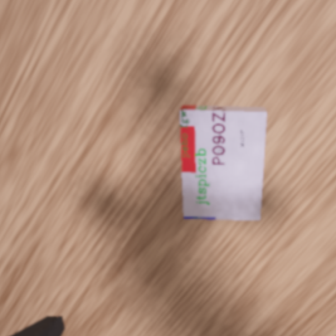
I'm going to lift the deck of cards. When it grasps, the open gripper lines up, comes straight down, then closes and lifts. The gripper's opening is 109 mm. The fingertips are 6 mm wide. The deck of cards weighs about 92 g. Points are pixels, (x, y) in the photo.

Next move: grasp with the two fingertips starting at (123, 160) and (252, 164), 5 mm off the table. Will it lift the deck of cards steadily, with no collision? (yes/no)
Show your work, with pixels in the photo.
Way in: a finger hits the deck of cards at (254, 167).
Answer: no
